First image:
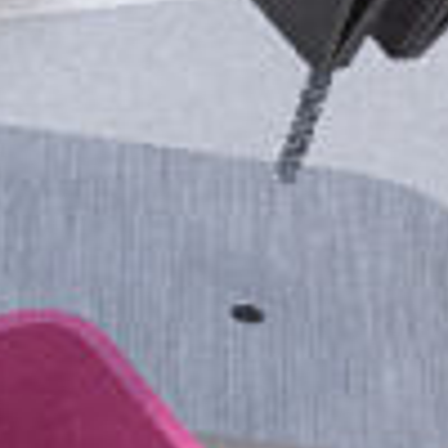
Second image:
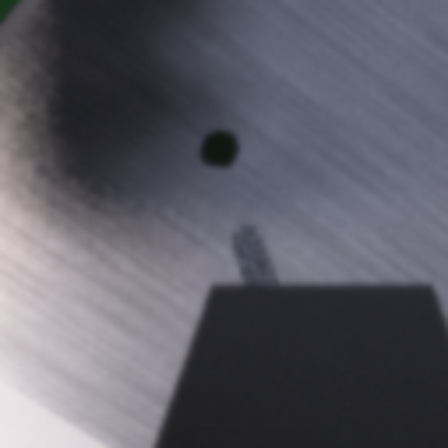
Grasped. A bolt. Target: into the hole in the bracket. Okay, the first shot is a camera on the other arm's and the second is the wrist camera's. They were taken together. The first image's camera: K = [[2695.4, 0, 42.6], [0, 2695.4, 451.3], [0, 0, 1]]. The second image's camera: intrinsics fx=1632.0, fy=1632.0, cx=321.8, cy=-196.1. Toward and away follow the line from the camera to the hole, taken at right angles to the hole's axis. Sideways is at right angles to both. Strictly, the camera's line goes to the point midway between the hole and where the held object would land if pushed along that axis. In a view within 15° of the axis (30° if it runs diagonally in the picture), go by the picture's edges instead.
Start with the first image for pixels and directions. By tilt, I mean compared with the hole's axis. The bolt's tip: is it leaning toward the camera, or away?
toward
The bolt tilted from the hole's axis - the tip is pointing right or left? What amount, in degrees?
left, 6 degrees
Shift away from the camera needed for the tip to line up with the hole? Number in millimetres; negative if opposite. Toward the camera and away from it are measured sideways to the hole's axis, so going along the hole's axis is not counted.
1
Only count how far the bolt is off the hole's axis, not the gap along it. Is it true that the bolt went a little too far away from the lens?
No
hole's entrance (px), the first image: [248, 312]
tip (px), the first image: [284, 178]
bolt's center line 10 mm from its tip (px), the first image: [311, 102]
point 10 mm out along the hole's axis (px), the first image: [262, 244]
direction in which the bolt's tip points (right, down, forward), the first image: [-0.25, 0.81, 0.54]
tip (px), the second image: [245, 236]
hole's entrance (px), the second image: [220, 150]
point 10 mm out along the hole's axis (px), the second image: [238, 189]
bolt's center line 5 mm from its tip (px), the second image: [256, 269]
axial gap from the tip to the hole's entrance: 20 mm
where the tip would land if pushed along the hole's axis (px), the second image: [208, 151]
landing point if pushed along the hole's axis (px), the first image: [254, 317]
